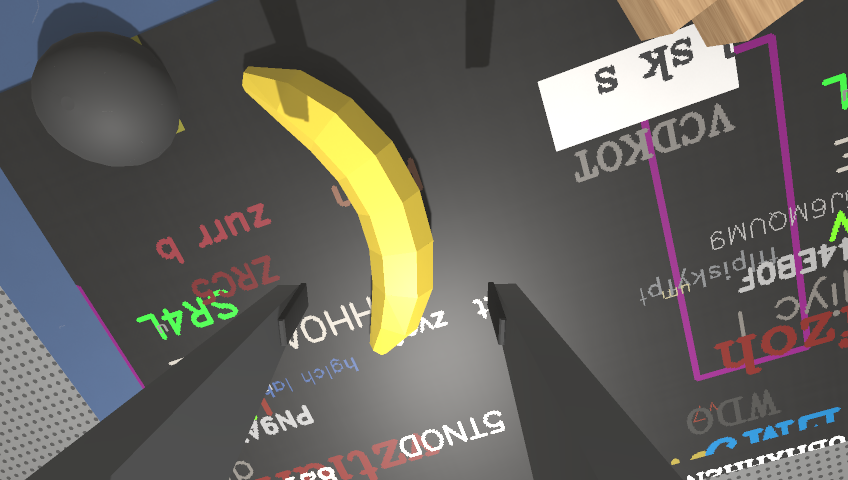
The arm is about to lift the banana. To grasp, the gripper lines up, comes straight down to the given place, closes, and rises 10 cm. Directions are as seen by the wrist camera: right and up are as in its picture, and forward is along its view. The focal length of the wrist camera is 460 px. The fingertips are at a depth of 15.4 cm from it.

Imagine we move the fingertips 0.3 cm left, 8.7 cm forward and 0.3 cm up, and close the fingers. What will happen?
It's held firmly, and lifts cleanly.

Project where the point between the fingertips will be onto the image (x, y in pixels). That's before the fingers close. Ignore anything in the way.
(401, 268)

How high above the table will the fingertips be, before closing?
0.6 cm

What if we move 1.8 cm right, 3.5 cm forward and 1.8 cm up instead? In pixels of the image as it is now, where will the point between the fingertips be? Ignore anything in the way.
(445, 239)

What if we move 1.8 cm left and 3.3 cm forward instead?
(357, 284)

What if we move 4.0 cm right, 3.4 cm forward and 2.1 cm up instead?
(499, 231)

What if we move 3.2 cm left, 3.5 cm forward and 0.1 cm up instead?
(325, 281)
